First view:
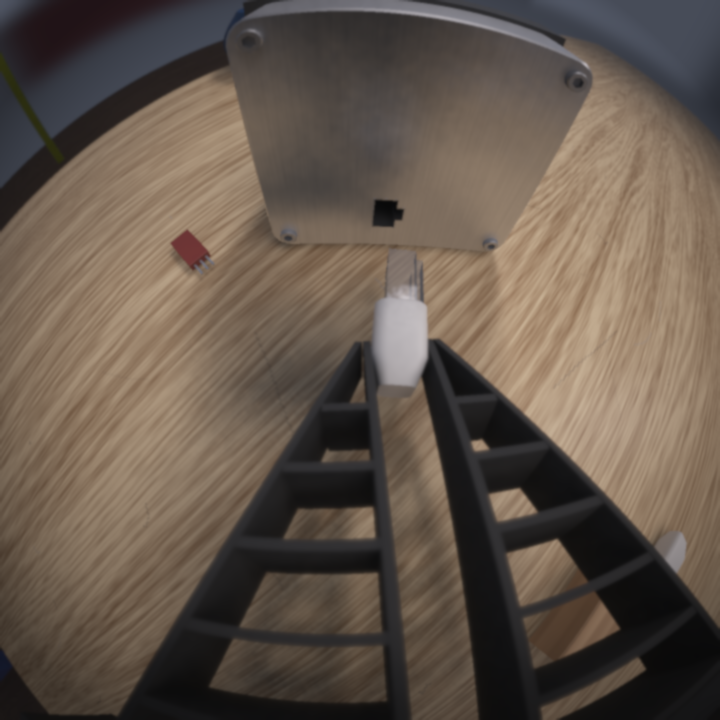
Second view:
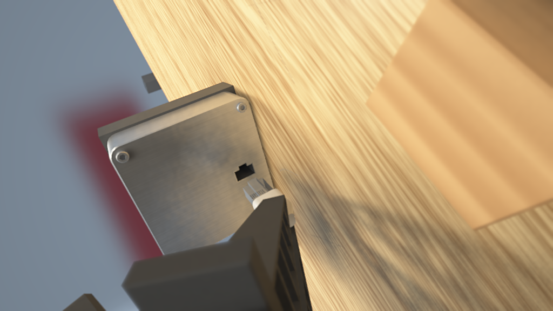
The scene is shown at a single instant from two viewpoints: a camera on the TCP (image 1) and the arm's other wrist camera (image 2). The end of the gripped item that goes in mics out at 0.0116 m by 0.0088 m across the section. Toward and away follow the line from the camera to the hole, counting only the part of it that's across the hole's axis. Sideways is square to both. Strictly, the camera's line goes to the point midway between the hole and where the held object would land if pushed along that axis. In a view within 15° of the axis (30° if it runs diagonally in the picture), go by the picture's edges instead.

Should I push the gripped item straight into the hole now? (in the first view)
No. Swing the gripped item's rear end 4° right and 3° to the far side, pivoting on its tip. Move the gripped item 3.1 mm left and 3.7 mm to the far side. Then slide it straight in.
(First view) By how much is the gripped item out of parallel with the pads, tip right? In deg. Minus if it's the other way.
7
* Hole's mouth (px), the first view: (384, 213)
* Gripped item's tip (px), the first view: (399, 263)
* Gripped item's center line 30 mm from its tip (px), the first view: (396, 376)
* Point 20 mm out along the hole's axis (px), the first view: (388, 266)
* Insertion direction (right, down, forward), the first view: [0.00, -0.94, 0.33]
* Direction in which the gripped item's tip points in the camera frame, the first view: [0.08, -0.93, 0.36]
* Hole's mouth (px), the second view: (244, 172)
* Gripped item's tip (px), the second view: (254, 187)
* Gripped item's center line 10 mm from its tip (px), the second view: (262, 196)
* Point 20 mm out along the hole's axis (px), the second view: (260, 185)
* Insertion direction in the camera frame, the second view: [-0.49, -0.31, 0.81]
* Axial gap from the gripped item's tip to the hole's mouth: 22.2 mm
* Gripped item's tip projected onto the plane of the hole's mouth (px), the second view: (237, 172)
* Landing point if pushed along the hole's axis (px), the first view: (394, 204)
